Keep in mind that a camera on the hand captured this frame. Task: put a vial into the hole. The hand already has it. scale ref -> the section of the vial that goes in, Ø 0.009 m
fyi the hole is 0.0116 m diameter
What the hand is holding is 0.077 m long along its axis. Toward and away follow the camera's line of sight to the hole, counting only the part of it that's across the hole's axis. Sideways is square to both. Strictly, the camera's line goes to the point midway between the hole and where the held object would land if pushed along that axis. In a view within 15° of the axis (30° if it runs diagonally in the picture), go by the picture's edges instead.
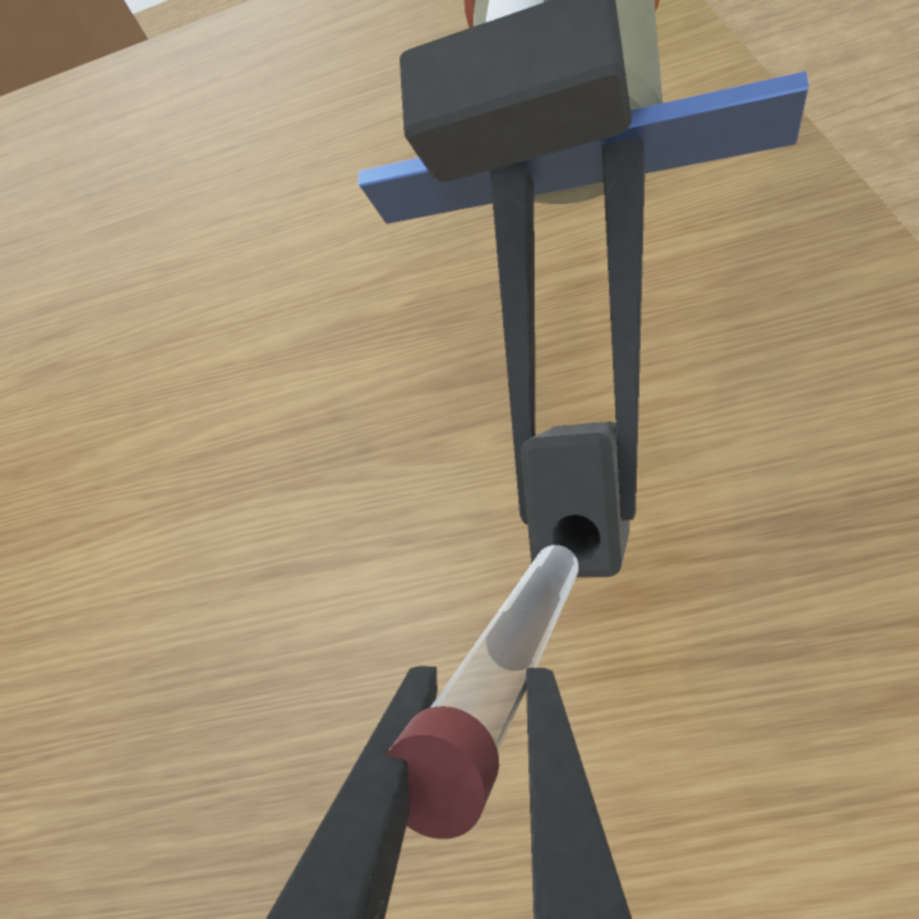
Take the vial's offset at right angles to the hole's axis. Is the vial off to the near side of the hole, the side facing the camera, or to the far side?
far
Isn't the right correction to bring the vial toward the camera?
Yes
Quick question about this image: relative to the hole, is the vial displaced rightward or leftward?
It's displaced leftward.
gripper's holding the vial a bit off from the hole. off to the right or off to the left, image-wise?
to the left
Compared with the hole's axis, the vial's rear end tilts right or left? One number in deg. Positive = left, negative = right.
0
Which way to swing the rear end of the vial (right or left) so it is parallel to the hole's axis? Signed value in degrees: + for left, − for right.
0
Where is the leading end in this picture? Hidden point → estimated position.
(557, 565)
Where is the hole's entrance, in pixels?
(576, 538)
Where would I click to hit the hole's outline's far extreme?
(564, 558)
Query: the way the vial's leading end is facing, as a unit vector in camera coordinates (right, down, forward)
[0.29, -0.12, 0.95]
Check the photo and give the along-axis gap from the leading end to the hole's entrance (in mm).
20.0 mm
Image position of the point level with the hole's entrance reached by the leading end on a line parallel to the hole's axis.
(570, 541)
